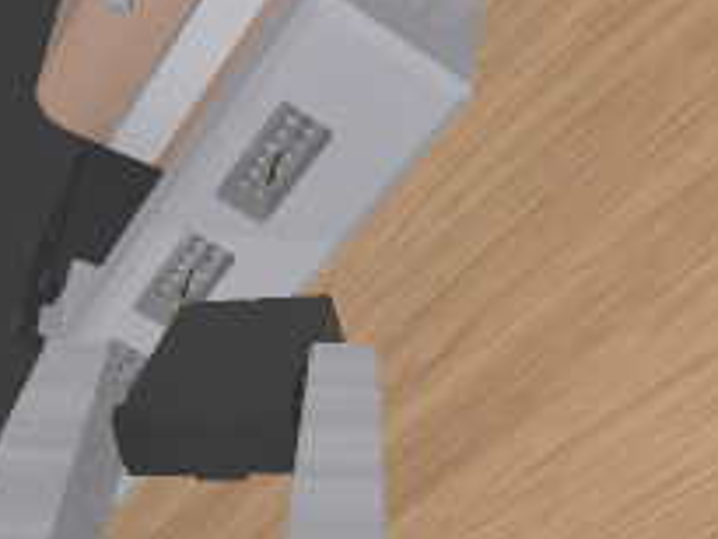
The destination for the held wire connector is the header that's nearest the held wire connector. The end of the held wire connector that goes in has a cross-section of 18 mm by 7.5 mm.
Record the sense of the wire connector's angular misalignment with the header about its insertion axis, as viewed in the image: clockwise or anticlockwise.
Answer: clockwise

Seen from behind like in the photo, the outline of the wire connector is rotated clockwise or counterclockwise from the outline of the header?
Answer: clockwise

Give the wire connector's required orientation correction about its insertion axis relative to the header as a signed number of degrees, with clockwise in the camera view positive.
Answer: -43°

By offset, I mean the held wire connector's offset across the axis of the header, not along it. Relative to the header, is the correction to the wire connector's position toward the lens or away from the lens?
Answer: Toward the lens

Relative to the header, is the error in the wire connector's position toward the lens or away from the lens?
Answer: Away from the lens

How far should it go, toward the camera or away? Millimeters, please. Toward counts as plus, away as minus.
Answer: +3 mm

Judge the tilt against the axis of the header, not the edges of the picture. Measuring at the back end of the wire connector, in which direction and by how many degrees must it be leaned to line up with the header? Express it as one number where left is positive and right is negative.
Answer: -5°

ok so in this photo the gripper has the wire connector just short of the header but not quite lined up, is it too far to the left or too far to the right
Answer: too far to the right

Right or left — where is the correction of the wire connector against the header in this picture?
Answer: Left

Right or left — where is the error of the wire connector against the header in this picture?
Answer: Right

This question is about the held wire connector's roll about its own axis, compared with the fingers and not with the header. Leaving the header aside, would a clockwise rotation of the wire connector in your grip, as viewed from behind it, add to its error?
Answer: No
